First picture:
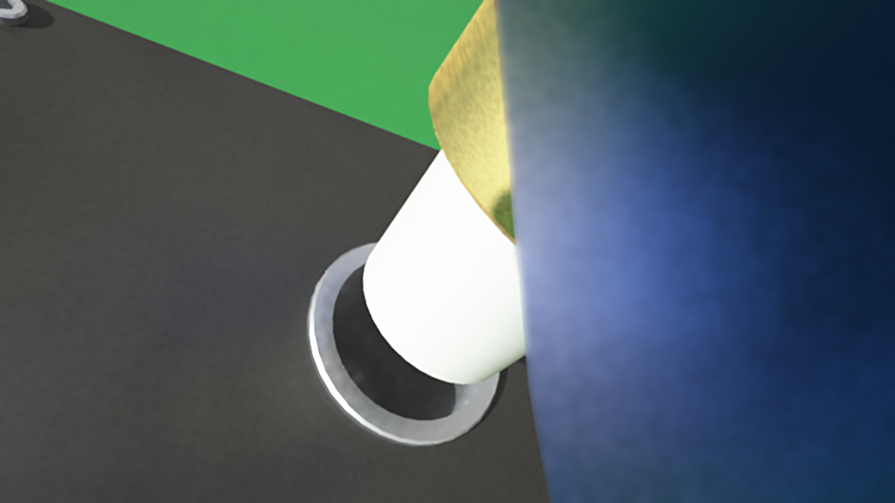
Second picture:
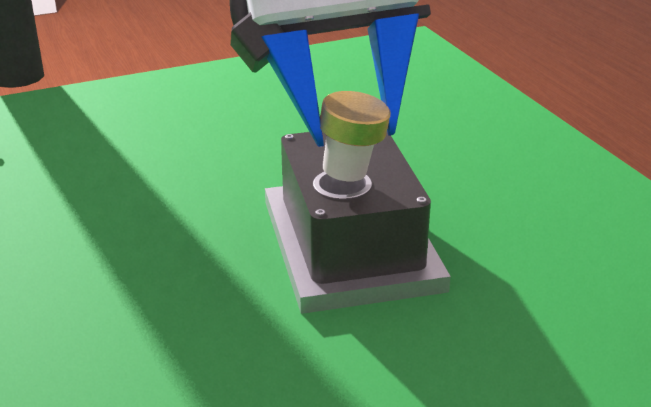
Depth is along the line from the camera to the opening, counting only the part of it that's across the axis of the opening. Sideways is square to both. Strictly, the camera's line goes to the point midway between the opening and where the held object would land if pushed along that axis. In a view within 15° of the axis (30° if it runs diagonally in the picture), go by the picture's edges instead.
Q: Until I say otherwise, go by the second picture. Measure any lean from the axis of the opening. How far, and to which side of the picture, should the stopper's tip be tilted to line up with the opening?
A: 9° to the right

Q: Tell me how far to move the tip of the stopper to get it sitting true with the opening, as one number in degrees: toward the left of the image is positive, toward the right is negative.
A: -9°

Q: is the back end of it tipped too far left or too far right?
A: right

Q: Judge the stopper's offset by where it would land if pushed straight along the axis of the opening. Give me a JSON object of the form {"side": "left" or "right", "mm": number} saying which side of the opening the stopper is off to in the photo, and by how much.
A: {"side": "right", "mm": 1}

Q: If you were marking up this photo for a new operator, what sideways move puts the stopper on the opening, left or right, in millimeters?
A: Left, 1 mm
